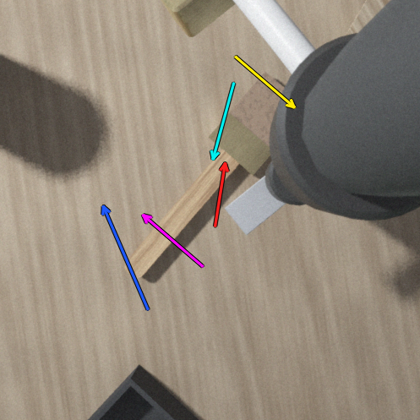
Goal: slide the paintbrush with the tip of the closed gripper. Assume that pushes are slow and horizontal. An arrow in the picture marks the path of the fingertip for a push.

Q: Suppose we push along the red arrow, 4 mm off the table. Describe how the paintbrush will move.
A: It slides, and turns clockwise by about 10° (seen from above).
